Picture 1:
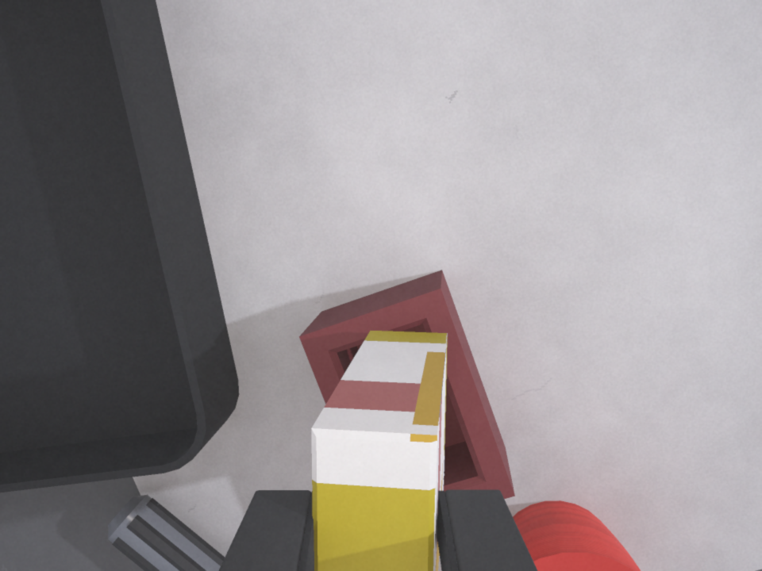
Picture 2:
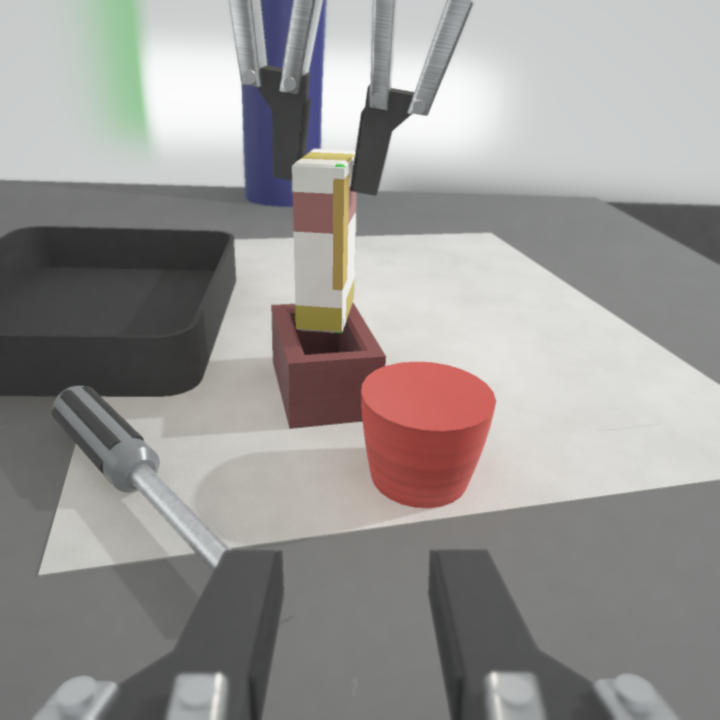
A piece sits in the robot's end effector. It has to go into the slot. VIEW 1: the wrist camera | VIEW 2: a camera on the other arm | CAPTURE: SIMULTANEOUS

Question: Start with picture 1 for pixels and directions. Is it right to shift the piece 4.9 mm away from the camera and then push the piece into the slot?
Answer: No. Twist the piece 20.6° counterclockwise, as seen from its tail end. Then make that move, and slide it straight in.
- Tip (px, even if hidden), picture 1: [407, 405]
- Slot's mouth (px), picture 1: [407, 416]
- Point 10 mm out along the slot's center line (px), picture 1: [405, 431]
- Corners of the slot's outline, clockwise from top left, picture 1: [335, 354], [422, 325], [478, 478], [393, 503]
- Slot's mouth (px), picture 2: [324, 328]
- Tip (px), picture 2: [326, 314]
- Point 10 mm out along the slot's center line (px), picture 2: [324, 307]
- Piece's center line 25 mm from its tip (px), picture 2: [326, 260]
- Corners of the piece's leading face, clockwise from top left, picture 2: [315, 298], [351, 300], [340, 332], [298, 330]
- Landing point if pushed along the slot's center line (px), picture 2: [326, 324]
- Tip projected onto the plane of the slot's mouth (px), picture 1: [409, 399]
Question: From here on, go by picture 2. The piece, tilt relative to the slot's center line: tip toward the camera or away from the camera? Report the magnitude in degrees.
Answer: 1.1° toward
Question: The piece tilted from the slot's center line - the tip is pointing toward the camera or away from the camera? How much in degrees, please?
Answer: 1.1° toward
